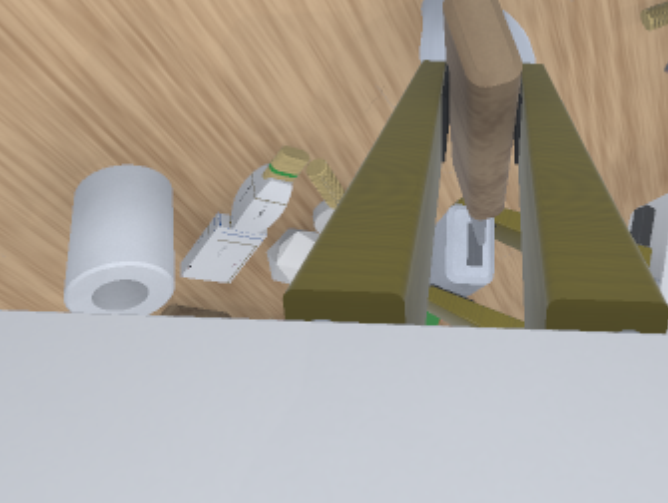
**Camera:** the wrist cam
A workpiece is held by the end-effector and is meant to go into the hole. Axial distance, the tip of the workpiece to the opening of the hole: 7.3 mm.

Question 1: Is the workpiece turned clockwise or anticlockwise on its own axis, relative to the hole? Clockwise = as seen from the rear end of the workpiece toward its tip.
anticlockwise
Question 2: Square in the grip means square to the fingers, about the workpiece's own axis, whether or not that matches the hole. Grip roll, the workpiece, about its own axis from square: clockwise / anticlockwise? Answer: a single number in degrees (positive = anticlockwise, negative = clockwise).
19
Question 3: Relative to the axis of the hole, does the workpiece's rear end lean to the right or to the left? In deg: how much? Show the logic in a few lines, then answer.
Tip at (476, 234)
50 mm back along its center line: (477, 189)
If it were straight, that would be at (517, 197)
The difference has a component of 38.0 px to the left
At about 3.1 px/mm, that's 38.0 / 3.1 = 12.3 mm
Its rear end leans asin(12.3 / 50) = 14° that way, so its tip points to the right
=> 14 degrees left
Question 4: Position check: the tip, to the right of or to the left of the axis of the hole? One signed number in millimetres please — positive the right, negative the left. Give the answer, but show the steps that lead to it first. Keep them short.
Tip at (476, 234), hole at (474, 244)
Gap along the axis ≈ 7.3 mm
Pushed straight in, it lands at (471, 239)
Its miss has a component of 3.1 px to the left
Scale that way ≈ 2.55 px/mm
Offset = 3.1 / 2.55 = 1.2 mm
=> -1.2
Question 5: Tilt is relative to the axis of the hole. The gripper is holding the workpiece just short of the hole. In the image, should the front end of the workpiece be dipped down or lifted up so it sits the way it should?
up
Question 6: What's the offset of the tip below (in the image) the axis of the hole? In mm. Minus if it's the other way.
-1.9
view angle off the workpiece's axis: 16 degrees
